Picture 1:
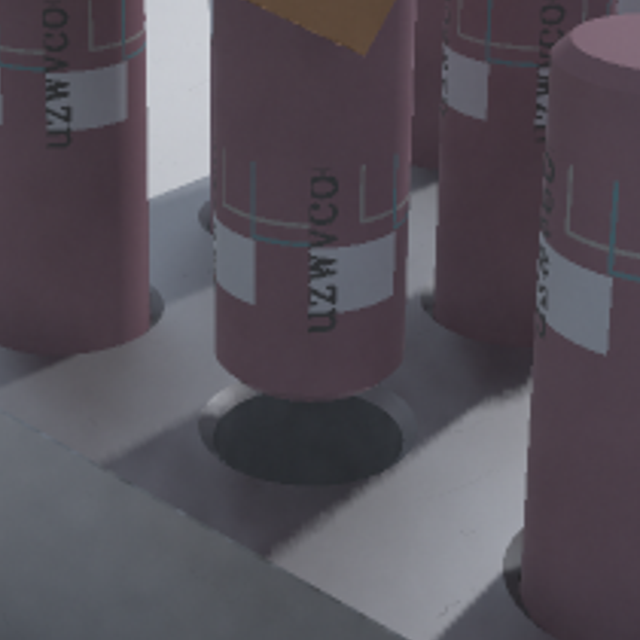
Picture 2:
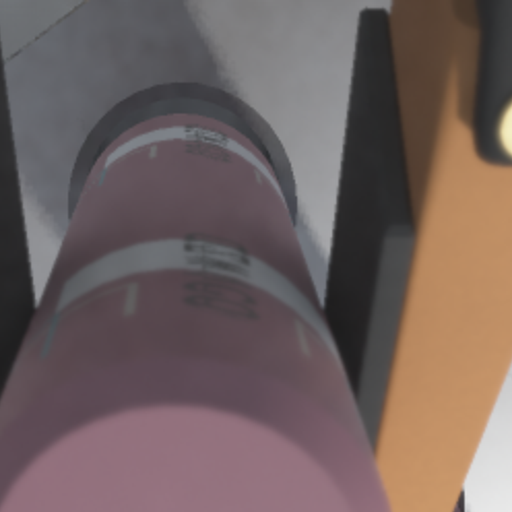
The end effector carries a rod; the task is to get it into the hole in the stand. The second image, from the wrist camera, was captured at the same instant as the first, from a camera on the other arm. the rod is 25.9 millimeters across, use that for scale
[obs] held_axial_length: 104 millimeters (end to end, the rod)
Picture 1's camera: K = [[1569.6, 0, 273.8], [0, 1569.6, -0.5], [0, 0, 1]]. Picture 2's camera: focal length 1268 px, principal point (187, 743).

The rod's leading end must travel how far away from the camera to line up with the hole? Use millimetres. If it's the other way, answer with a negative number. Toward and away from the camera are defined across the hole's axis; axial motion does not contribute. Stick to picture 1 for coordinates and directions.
0.0

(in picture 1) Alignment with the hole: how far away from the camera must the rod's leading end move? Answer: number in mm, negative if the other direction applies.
0.0

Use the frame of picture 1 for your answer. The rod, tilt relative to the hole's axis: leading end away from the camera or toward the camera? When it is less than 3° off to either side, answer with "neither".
neither

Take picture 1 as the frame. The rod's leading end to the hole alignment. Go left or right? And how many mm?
0.0 mm
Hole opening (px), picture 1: (308, 423)
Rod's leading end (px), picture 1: (309, 360)
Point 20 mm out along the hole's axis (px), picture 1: (310, 291)
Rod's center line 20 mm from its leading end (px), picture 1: (311, 224)
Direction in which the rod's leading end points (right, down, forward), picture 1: [-0.01, 0.96, 0.27]
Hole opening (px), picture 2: (182, 210)
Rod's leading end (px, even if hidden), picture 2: (182, 225)
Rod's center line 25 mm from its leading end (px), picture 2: (181, 272)
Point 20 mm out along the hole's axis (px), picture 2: (181, 243)
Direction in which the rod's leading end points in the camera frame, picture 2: [0.00, -0.54, 0.84]
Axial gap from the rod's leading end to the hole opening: 9.8 mm
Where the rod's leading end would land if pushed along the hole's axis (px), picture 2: (182, 210)
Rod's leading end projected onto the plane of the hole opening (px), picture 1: (308, 423)
